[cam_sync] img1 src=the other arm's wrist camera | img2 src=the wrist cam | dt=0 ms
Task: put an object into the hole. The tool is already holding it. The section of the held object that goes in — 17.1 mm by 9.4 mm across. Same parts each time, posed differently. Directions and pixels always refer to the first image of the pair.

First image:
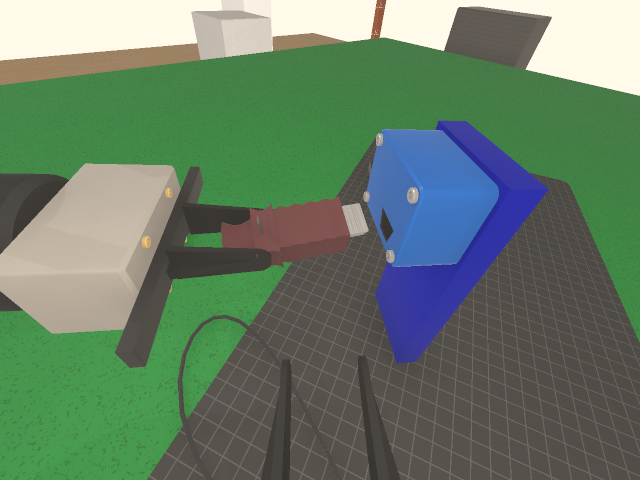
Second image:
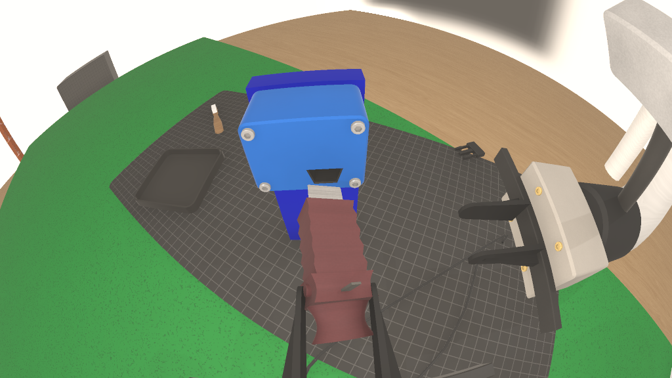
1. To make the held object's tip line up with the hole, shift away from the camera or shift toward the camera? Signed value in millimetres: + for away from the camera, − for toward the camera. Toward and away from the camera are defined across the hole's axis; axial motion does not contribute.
0.3

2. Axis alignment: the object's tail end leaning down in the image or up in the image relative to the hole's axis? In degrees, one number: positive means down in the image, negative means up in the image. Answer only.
8.6

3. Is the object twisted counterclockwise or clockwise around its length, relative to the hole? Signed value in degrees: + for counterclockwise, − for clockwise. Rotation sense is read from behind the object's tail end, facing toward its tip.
-19.8

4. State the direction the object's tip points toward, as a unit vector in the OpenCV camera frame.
[0.97, -0.18, 0.13]

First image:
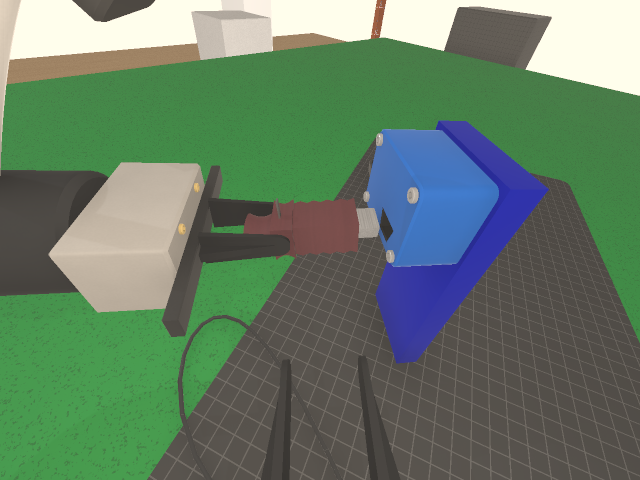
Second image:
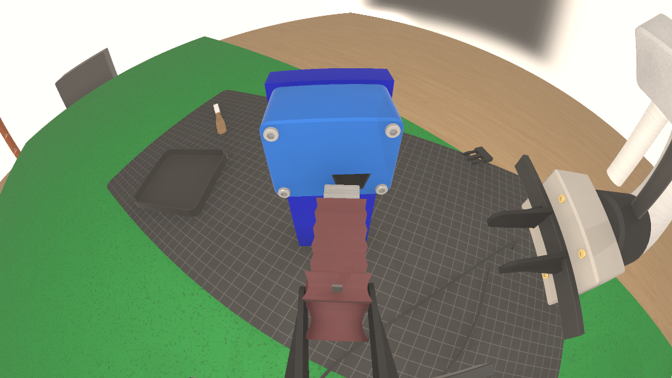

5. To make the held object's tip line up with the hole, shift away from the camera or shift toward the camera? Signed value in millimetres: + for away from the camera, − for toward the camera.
-4.9

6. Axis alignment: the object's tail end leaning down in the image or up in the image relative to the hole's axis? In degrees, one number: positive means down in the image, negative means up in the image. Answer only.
1.8

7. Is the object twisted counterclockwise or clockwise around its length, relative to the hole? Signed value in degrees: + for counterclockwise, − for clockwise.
1.1

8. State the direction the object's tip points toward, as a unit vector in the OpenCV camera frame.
[1.00, -0.06, -0.02]

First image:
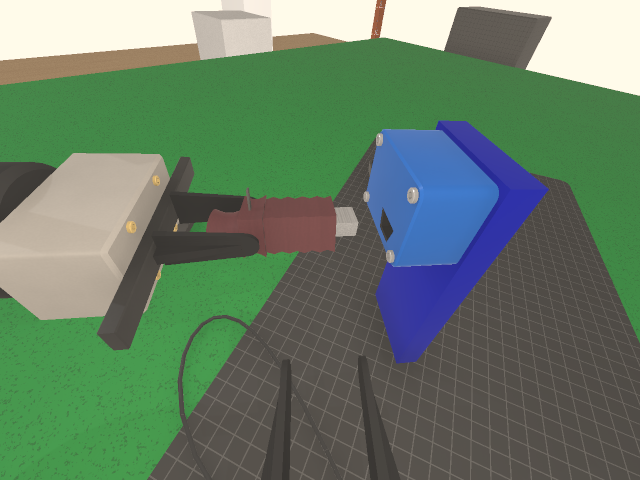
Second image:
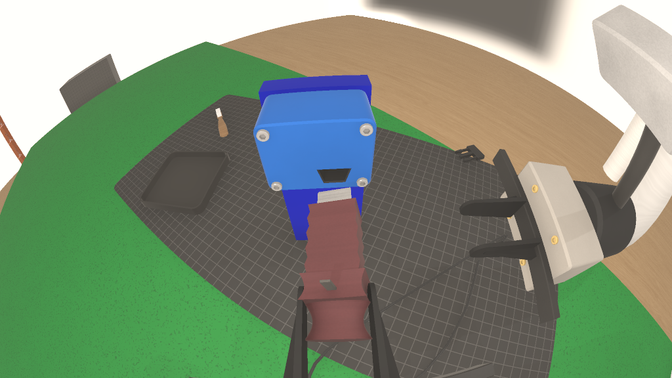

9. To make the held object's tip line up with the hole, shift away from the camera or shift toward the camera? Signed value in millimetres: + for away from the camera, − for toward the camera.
2.8

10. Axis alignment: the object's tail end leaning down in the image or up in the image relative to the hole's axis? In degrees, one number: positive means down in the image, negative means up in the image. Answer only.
0.3

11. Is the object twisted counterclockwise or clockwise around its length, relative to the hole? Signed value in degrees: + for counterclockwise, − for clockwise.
11.8

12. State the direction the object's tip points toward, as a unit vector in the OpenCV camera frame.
[1.00, -0.04, 0.08]
